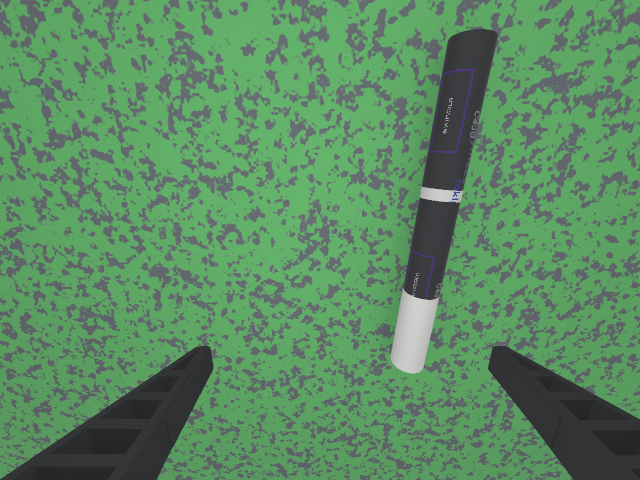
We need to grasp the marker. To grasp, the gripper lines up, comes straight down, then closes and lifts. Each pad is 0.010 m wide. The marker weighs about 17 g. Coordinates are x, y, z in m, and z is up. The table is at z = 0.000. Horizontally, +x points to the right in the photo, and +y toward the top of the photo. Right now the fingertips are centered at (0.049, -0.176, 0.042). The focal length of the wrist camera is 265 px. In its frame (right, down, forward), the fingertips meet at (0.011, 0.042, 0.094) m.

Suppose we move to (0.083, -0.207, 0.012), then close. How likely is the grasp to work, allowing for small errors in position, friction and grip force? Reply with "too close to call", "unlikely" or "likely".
too close to call
